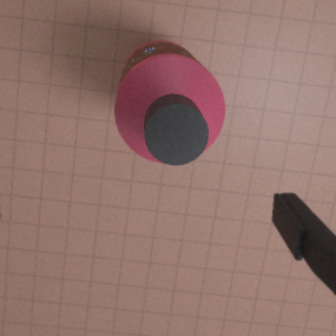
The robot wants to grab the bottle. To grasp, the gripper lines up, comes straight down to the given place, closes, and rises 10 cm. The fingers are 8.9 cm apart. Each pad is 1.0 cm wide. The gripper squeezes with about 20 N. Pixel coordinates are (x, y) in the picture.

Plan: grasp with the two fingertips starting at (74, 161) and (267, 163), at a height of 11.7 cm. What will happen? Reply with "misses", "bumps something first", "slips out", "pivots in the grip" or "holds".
slips out
